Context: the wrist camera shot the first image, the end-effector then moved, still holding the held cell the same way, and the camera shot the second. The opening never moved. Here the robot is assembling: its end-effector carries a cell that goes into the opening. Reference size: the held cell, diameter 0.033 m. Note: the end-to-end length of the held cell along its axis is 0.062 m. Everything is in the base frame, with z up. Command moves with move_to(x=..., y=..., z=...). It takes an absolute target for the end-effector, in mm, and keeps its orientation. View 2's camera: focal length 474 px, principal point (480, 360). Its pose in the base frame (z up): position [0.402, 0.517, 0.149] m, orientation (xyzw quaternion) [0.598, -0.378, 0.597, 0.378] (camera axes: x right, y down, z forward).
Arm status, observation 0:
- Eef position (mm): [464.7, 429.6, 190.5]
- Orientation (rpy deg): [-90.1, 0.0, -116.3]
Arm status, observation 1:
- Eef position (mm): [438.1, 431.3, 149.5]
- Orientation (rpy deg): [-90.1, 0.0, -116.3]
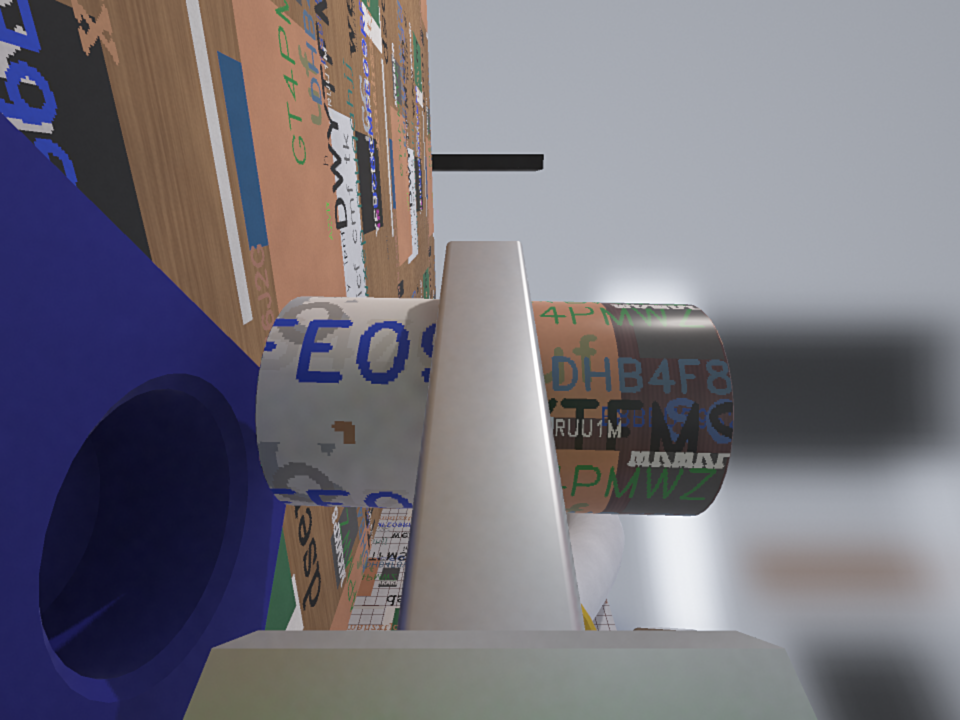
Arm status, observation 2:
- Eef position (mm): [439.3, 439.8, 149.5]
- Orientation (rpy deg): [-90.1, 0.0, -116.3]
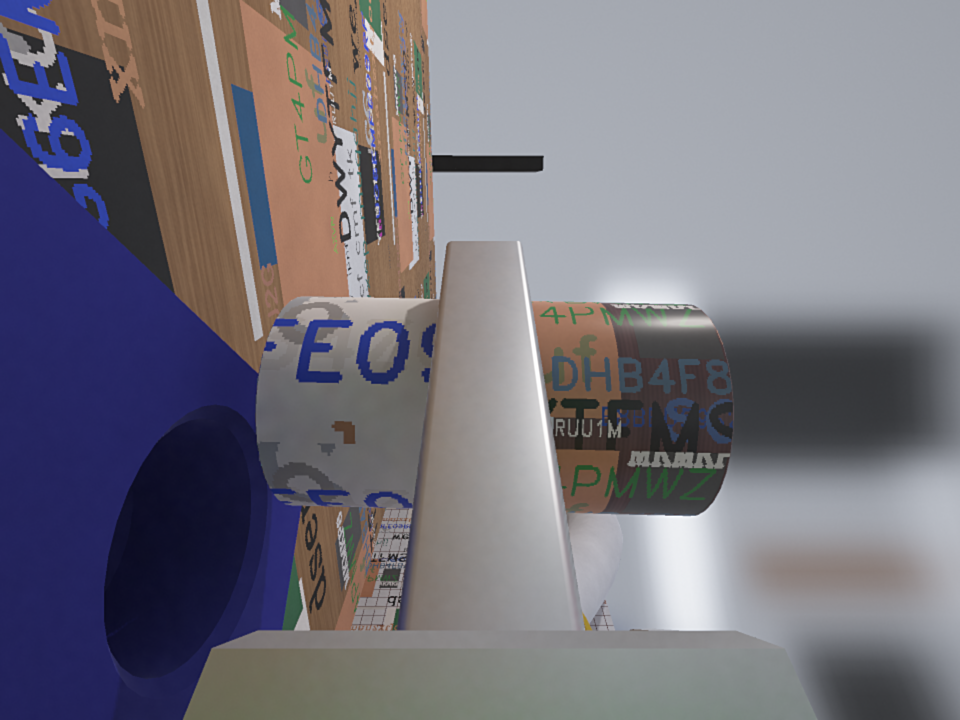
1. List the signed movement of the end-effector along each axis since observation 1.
[1.2, 8.5, 0.0]
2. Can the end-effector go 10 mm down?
move_to(x=439.3, y=439.8, z=139.5)
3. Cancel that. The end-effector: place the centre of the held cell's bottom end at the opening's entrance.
move_to(x=418.2, y=439.9, z=139.3)
